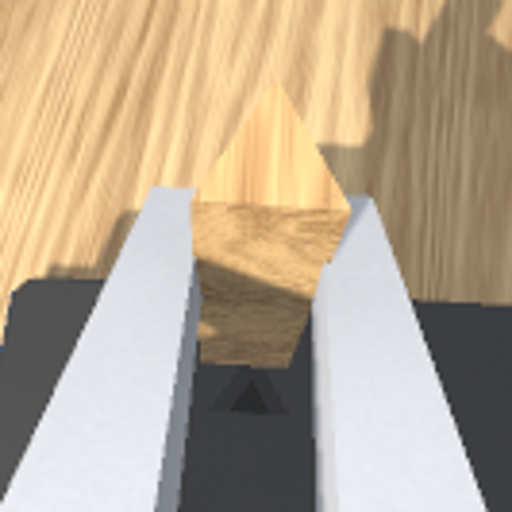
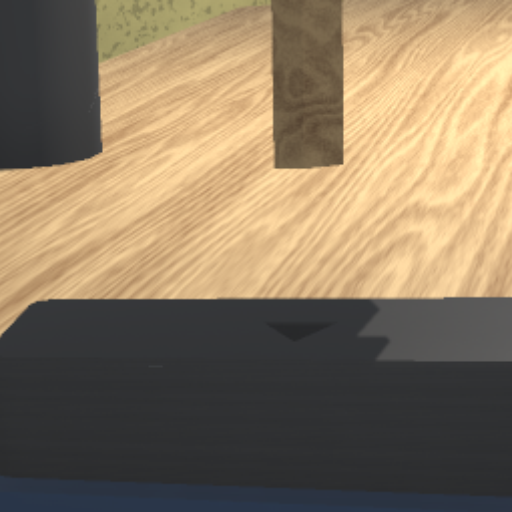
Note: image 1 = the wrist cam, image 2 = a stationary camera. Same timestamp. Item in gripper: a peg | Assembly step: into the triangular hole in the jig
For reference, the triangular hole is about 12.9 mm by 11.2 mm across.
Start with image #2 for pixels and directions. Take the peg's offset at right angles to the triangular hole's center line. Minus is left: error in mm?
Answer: 1.4 mm
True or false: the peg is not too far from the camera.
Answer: False
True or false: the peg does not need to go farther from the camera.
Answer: True
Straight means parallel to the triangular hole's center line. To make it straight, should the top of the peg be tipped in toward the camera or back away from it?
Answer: It should be tipped 9.0 degrees in toward the camera.
